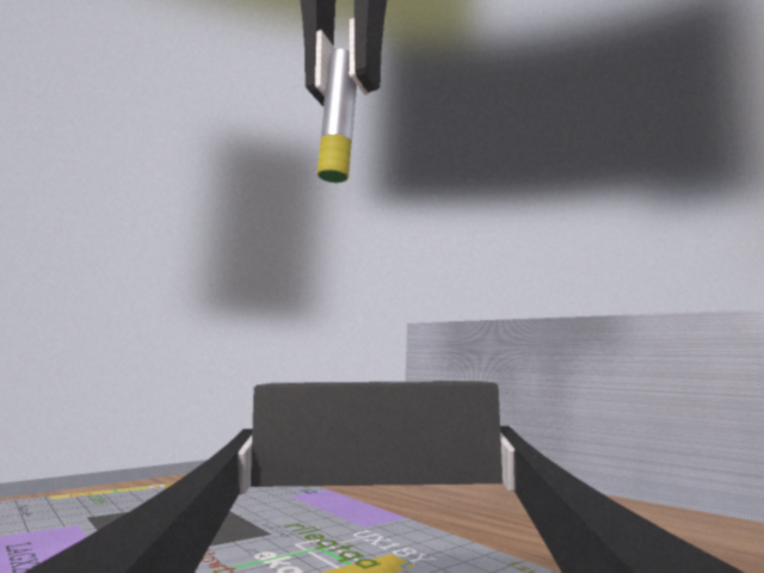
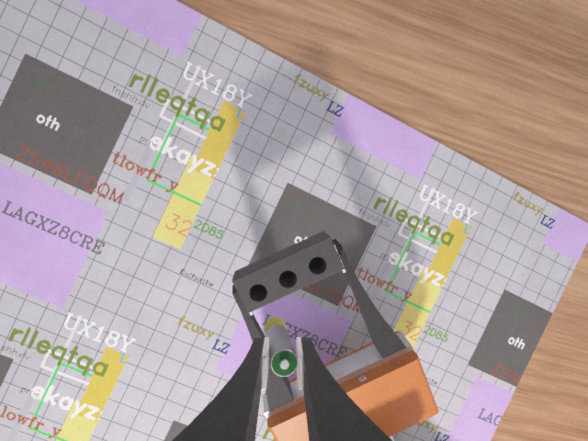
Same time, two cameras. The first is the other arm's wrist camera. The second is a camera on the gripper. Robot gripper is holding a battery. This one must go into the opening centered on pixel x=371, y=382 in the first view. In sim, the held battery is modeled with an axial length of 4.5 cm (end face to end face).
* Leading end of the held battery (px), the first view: (332, 177)
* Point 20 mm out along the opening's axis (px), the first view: (370, 318)
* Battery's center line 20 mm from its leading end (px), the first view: (338, 121)
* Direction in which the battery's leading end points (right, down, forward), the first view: [-0.07, 0.98, -0.20]
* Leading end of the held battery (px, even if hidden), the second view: (274, 327)
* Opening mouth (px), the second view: (288, 279)
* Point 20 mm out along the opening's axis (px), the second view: (289, 287)
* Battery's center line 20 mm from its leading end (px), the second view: (278, 341)
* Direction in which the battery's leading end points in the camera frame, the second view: [-0.13, -0.03, 0.99]
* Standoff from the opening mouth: 66.4 mm
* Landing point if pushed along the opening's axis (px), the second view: (272, 289)
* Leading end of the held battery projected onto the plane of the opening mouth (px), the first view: (331, 383)
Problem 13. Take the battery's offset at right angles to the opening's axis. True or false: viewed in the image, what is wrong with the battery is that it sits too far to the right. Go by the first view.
False
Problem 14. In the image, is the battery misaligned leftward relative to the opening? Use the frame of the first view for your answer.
Yes
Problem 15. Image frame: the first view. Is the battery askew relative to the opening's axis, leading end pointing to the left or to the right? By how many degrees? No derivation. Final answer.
Left, 5°
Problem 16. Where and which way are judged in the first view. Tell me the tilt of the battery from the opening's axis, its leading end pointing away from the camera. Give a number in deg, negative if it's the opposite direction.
-2
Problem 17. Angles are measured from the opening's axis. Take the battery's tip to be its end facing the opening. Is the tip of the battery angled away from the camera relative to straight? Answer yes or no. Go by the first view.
no
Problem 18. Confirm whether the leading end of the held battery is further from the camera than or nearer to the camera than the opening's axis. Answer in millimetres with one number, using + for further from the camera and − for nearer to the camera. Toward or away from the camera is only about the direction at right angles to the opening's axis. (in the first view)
-1.3
